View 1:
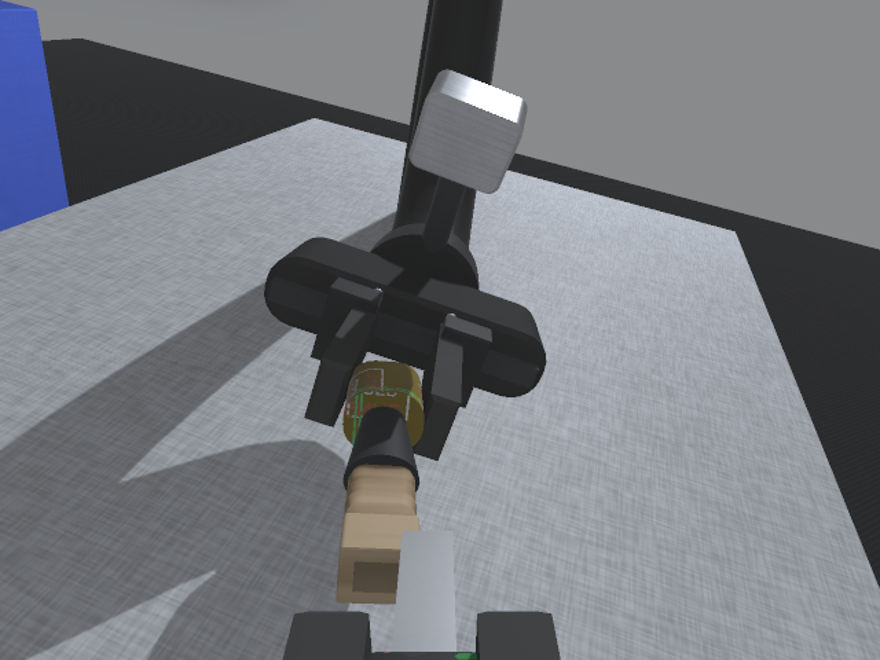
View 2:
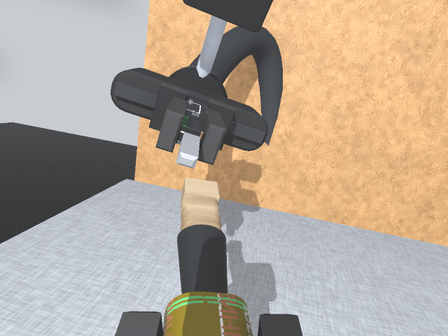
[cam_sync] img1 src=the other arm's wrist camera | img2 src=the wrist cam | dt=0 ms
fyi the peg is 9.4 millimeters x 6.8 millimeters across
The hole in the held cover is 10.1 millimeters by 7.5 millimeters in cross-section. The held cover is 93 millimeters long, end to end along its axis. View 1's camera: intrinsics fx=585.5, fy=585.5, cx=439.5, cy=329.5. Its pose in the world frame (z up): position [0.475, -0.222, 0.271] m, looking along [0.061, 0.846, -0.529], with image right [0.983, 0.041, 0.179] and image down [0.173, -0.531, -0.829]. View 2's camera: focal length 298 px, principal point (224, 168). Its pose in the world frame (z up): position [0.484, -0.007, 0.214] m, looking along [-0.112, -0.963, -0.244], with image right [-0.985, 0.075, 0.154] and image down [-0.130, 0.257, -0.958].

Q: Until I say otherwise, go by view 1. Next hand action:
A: Swing the held cover's rear end 4 deg right, pivoting on its leading end. Turn it 6 deg clockwise, as seen from its rear end. Shift the held cover 9 mm right and 13 mm closer to the camera. Then push it straight on.
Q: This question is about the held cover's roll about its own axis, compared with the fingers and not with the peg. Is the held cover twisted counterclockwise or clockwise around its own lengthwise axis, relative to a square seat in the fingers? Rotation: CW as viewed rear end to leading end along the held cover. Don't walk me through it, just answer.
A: Clockwise
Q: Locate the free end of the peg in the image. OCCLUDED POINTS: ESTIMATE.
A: (427, 539)
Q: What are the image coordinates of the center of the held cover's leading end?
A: (378, 577)
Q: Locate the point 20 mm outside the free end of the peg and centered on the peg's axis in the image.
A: (429, 479)
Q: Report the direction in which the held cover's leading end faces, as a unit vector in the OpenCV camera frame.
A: [0.08, 0.32, -0.94]
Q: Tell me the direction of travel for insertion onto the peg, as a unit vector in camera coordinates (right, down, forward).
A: [0.00, 0.33, -0.94]
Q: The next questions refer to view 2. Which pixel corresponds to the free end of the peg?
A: (186, 162)
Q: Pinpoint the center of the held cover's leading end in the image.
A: (199, 190)
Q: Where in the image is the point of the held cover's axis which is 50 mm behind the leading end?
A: (203, 270)
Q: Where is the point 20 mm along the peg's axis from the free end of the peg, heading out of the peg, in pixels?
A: (183, 183)
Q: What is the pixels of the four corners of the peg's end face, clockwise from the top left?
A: (181, 157), (193, 160), (191, 166), (179, 163)
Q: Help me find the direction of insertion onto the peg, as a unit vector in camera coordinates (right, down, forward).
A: [-0.04, -0.47, 0.88]
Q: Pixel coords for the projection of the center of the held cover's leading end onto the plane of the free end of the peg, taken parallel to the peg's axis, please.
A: (199, 187)
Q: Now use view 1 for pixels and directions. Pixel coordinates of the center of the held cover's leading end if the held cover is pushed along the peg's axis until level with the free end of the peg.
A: (376, 589)
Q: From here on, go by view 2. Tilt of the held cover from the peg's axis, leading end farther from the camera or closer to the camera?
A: Closer
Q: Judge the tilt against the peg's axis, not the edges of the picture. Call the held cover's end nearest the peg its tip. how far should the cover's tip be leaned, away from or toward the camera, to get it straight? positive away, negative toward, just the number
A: +2°
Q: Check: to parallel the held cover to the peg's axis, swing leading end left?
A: No
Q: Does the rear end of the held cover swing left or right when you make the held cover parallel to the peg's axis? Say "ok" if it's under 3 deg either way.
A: Left
